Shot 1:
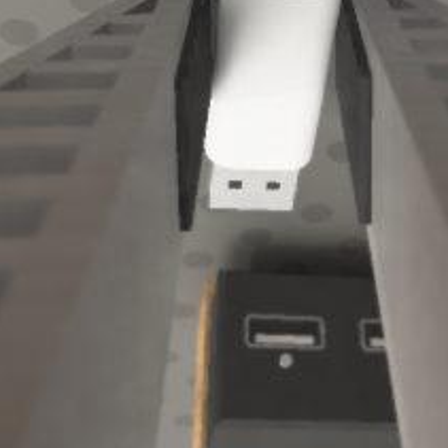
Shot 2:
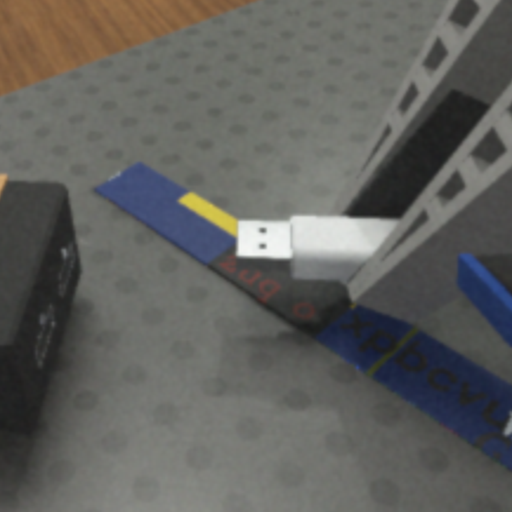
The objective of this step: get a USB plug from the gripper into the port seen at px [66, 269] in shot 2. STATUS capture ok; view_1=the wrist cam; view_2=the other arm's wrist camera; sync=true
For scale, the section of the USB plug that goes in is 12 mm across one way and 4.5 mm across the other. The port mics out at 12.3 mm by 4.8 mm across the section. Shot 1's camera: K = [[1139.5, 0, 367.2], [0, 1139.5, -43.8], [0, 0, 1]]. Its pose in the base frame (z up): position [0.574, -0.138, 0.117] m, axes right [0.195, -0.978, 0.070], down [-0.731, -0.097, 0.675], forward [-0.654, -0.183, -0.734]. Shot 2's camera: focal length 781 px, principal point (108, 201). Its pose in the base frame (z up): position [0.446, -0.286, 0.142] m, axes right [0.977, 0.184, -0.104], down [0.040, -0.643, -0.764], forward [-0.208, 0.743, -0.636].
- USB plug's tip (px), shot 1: (250, 197)
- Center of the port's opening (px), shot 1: (285, 331)
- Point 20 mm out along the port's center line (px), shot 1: (304, 265)
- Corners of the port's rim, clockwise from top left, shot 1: (248, 317), (320, 320), (321, 346), (248, 343)
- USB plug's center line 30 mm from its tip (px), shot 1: (271, 52)
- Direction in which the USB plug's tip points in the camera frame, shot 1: [-0.16, 0.75, 0.64]
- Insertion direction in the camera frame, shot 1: [-0.19, 0.73, 0.65]
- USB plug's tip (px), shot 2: (236, 244)
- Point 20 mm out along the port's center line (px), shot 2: (153, 274)
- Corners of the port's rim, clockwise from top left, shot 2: (71, 243), (73, 258), (61, 295), (58, 281)
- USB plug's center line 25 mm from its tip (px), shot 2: (350, 249)
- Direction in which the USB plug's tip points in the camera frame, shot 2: [-0.99, -0.03, 0.17]
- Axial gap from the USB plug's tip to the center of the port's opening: 38 mm
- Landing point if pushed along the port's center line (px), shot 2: (76, 236)
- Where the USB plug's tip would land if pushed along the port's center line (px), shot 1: (221, 332)
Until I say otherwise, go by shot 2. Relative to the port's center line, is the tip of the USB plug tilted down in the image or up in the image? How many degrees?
Down, 0.5 degrees
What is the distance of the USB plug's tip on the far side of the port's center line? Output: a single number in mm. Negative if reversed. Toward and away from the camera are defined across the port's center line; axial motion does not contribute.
7
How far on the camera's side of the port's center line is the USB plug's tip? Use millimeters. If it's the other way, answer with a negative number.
-7
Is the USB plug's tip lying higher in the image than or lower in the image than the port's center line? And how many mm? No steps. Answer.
Higher, 8 mm
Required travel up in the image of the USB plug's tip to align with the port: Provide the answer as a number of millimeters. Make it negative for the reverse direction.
-8
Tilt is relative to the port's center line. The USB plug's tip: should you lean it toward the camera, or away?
away
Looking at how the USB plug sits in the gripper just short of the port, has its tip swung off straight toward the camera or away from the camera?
Its tip has swung 2.4° toward the camera.
